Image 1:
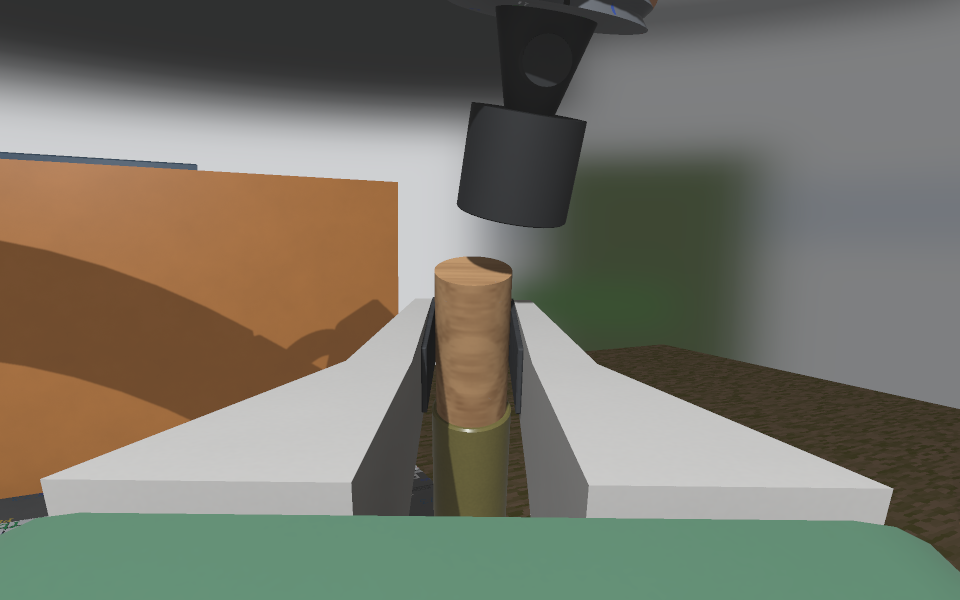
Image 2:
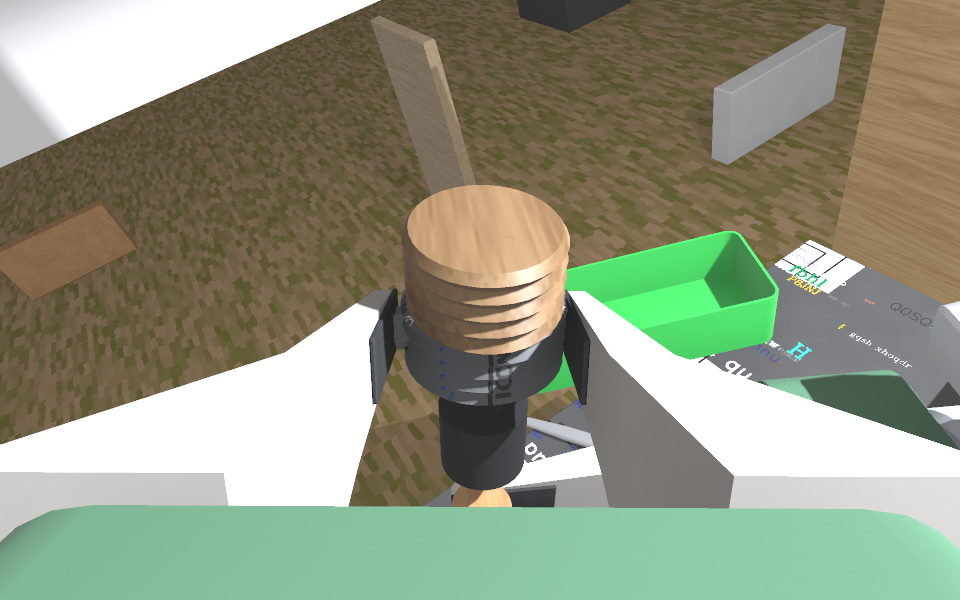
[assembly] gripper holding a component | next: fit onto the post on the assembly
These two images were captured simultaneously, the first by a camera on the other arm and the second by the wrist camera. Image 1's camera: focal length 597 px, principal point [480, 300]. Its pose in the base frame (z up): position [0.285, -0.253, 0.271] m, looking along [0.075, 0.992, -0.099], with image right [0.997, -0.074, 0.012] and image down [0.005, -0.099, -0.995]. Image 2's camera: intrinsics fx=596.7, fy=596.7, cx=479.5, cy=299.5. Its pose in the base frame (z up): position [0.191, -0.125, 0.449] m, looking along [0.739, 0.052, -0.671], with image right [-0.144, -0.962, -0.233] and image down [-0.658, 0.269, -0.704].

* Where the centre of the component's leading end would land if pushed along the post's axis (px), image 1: [508, 269]
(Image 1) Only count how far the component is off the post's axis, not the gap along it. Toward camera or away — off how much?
0.9 mm away from the camera.
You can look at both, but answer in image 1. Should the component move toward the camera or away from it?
toward
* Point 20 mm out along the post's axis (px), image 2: [488, 473]
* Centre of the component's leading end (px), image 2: [482, 456]
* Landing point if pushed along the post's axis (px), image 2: [478, 481]
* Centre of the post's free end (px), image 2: [482, 505]
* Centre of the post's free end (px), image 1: [473, 270]
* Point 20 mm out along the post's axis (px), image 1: [474, 195]
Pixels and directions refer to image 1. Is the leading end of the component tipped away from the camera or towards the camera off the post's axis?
Towards
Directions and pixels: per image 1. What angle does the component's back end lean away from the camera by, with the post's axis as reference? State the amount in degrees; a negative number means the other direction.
+5.0
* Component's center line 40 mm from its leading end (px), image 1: [541, 43]
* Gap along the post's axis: 15.4 mm
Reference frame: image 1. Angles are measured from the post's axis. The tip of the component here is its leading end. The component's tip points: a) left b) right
a
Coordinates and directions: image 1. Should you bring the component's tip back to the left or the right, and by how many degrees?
The right, 7.8°
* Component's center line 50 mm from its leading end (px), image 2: [483, 338]
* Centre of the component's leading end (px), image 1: [511, 213]
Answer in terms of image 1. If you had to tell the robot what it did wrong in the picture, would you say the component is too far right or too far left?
I'd say it's too far right.
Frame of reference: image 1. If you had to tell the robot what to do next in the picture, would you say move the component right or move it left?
I'd say move it left.
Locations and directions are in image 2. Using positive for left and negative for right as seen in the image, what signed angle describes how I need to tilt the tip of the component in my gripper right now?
6.5°
